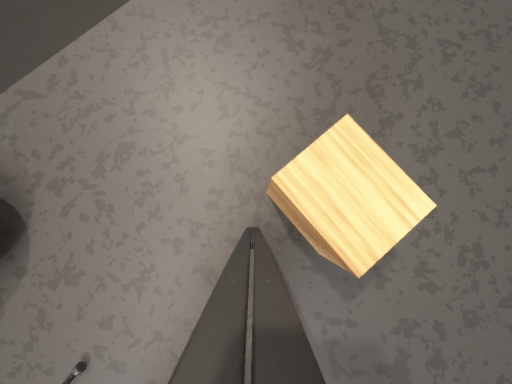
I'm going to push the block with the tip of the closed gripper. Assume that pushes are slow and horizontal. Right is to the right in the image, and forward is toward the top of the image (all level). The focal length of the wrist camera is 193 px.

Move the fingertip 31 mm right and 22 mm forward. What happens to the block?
It slides, and turns clockwise by about 10° (seen from above).

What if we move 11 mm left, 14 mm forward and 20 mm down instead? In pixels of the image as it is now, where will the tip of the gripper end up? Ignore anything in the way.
(239, 210)

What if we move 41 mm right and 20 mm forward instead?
(311, 199)
